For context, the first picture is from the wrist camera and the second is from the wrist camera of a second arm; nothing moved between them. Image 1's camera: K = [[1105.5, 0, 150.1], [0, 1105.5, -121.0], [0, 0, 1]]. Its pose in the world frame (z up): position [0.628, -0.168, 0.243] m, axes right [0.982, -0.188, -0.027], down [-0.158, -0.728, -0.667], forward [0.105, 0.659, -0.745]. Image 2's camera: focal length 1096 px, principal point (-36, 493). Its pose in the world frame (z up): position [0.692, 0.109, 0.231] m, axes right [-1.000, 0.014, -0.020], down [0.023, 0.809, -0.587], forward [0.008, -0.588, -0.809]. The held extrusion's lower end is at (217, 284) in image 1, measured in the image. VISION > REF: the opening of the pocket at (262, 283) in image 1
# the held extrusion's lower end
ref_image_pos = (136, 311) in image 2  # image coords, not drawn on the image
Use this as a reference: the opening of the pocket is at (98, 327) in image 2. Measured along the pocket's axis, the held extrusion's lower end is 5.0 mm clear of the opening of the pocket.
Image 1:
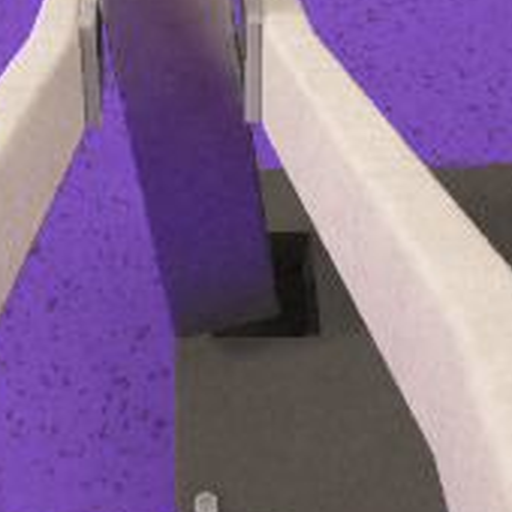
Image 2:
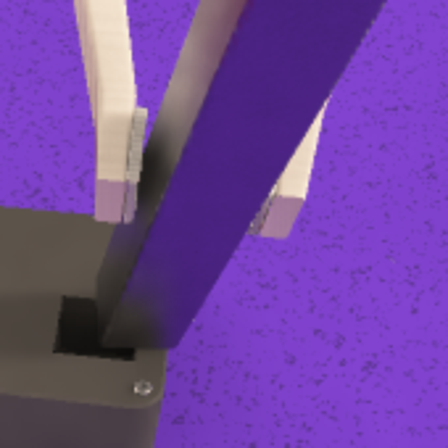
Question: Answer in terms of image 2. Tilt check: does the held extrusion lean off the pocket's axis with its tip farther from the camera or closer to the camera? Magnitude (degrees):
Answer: 19 degrees farther

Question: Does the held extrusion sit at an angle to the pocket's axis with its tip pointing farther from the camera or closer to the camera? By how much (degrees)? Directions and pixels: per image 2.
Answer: 19 degrees farther

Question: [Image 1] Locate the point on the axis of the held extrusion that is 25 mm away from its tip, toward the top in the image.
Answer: (198, 188)

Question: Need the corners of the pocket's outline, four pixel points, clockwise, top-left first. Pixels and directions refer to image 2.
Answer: (62, 295), (141, 303), (135, 361), (52, 352)

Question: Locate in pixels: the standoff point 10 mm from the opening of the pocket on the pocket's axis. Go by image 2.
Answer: (101, 298)

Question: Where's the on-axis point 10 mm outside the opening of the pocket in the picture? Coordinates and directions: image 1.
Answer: (265, 262)

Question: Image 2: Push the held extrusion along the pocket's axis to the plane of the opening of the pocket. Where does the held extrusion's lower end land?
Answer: (134, 325)

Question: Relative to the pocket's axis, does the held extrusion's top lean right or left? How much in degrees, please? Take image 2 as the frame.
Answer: 8 degrees right

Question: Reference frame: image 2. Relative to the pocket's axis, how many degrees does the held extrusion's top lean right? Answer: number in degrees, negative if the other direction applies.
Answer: 8

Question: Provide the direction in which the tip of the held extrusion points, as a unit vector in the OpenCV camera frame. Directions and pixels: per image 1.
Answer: [0.16, 0.86, 0.48]

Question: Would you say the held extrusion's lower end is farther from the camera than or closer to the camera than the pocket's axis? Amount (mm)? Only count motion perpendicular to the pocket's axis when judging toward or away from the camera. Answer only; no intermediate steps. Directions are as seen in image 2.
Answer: 2 mm farther

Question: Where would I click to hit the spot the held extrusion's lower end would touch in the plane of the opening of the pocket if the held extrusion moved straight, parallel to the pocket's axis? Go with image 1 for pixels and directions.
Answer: (216, 294)

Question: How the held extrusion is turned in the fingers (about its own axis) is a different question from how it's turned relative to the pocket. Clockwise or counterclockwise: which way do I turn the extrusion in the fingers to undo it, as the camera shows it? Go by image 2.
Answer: clockwise

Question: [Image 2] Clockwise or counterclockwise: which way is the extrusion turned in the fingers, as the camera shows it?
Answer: counterclockwise

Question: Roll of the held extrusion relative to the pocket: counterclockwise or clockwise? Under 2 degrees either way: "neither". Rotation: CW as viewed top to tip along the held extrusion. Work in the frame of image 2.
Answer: counterclockwise

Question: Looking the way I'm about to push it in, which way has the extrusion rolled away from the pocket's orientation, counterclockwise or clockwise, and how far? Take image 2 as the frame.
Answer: Counterclockwise, 10°.

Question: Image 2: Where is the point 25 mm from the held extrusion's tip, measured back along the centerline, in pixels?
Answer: (159, 264)

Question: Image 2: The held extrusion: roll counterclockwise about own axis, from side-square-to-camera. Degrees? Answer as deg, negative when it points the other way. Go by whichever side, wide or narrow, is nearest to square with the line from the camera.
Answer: 26

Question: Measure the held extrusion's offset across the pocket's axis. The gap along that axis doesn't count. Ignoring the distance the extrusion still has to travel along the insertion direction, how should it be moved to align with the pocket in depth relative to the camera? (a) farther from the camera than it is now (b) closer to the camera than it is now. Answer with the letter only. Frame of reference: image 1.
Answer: a

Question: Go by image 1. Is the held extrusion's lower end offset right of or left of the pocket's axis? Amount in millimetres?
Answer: 9 mm left
